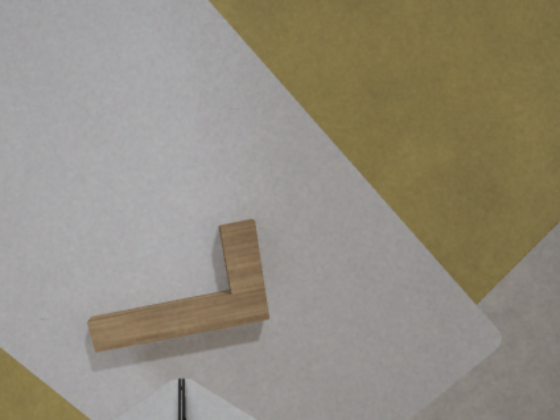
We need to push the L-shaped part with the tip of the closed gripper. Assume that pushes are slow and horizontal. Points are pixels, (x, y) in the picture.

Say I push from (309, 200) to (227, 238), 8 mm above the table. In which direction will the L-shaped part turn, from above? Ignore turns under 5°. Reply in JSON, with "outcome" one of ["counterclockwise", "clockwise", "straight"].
{"outcome": "counterclockwise"}
